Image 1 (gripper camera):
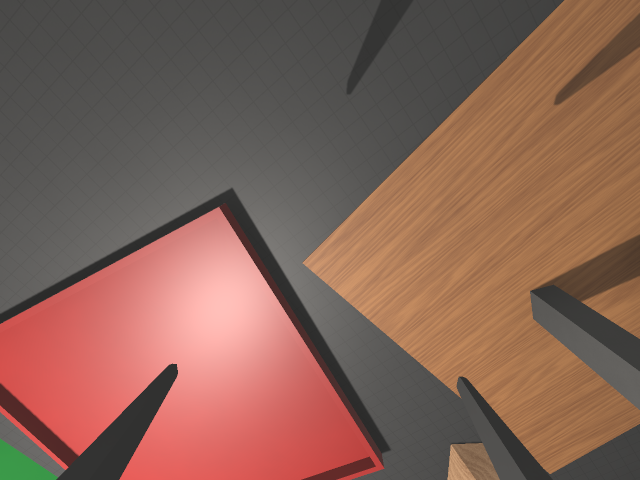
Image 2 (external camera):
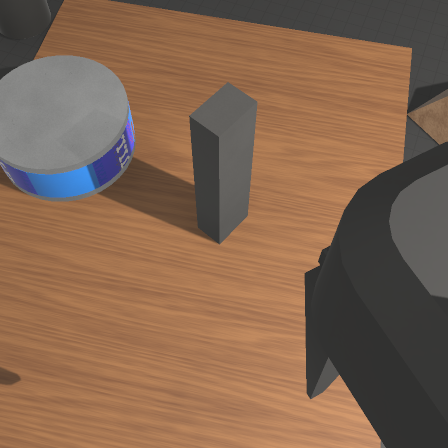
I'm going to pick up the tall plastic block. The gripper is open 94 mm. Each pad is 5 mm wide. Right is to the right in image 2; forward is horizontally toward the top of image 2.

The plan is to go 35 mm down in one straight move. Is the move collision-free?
Yes.
